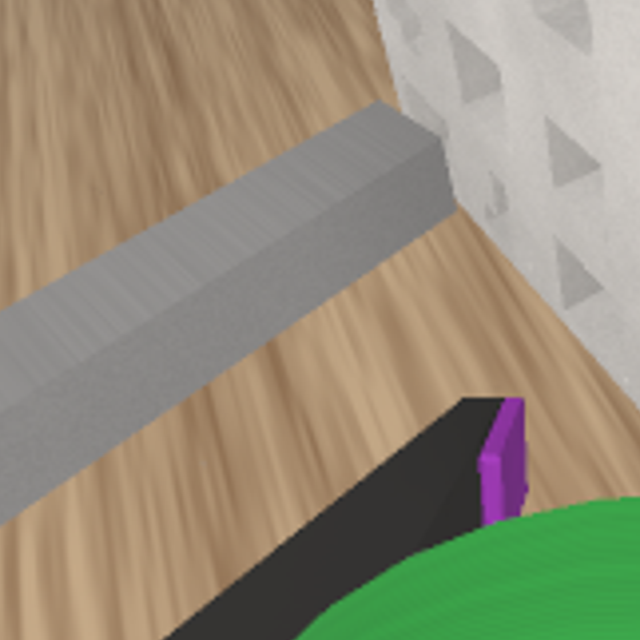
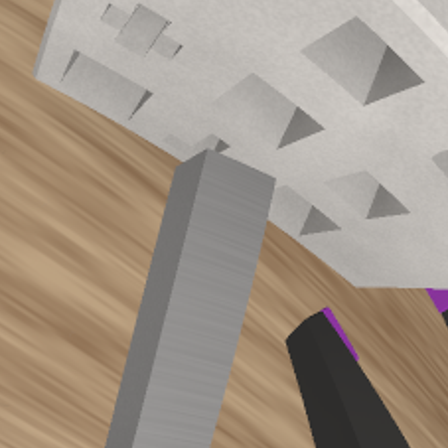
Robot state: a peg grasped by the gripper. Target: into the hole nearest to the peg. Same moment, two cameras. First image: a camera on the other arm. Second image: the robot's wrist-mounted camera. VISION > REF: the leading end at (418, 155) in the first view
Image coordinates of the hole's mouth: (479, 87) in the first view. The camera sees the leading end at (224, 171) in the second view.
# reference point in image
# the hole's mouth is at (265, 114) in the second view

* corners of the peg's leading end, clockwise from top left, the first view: (379, 99), (441, 137), (457, 210), (398, 171)
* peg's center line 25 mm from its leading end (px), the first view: (268, 249)
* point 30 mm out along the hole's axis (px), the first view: (281, 167)
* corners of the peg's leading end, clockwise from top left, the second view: (175, 167), (207, 148), (276, 178), (238, 191)
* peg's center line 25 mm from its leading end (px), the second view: (193, 297)
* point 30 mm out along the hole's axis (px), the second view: (197, 249)
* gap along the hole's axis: 11.6 mm
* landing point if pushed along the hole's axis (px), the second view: (247, 126)
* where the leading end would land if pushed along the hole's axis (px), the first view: (487, 125)
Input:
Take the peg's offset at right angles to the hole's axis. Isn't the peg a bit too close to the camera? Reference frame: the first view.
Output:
No
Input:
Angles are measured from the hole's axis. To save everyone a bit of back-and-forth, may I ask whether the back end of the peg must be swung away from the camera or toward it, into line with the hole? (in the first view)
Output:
Away
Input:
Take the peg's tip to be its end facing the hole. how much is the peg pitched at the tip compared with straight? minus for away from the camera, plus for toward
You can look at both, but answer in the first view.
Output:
-10°
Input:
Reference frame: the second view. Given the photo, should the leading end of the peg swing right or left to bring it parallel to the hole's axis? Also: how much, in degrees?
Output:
12° right
